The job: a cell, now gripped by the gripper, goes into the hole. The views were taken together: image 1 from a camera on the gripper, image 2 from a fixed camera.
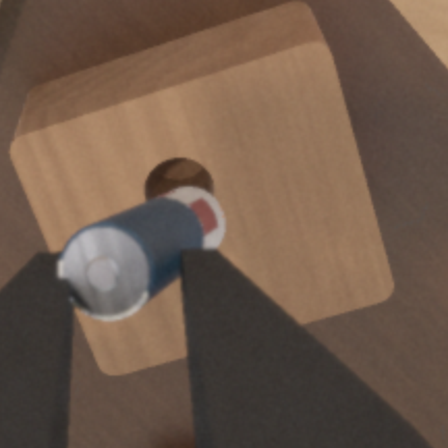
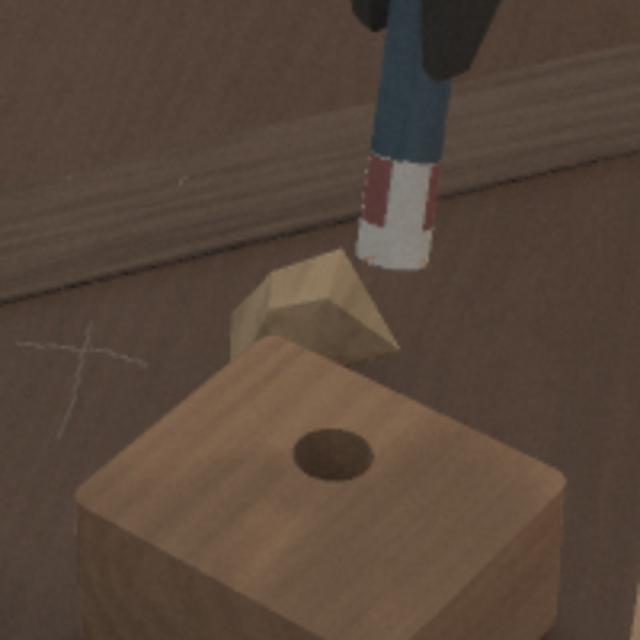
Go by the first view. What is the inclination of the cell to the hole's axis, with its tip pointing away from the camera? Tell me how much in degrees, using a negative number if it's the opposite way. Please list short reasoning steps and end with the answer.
Tip at (189, 223)
30 mm back along its center line: (137, 253)
If it were straight, that would be at (195, 330)
The difference has a component of 70.1 px toward the camera
At about 7.46 px/mm, that's 70.1 / 7.46 = 9.4 mm
Its rear end leans asin(9.4 / 30) = 18° that way, so its tip points away from the camera
Answer: 18
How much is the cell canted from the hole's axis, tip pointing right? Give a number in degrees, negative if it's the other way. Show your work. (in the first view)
Tip at (189, 223)
30 mm back along its center line: (137, 253)
If it were straight, that would be at (195, 330)
The difference has a component of 53.6 px left
At about 8.49 px/mm, that's 53.6 / 8.49 = 6.3 mm
Its rear end leans asin(6.3 / 30) = 12° that way, so its tip points right
Answer: 12
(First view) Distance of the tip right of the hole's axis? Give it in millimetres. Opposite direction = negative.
1.4
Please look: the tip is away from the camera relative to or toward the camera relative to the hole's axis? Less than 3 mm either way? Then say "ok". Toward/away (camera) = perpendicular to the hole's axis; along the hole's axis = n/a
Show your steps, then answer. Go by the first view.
The first view: tip at (189, 223), hole at (179, 190)
The second view: tip at (391, 261), hole at (333, 454)
Let g be the gap along the axis, d the offset away from the first view's camera, and s the offset to the right in the first view
s ≈ 1.4 mm
In the first view it looks 4.7 mm out along the axis: 0.4 g + 0.92 d - 0.01 s = 4.7
In the second view it looks 28.1 mm out along the axis: 0.76 g - 0.41 d - 0.5 s = 28.1
Solving: g = 32.9 mm, d = -9.2 mm
Answer: toward
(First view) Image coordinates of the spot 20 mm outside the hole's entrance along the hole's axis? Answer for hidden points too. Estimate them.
(181, 241)
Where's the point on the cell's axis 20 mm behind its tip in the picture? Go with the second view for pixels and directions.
(409, 128)
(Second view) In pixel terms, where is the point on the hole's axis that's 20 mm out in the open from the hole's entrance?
(335, 349)
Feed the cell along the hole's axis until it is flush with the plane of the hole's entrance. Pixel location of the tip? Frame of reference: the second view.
(385, 436)
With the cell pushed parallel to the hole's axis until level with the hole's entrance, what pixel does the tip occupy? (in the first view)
(185, 140)
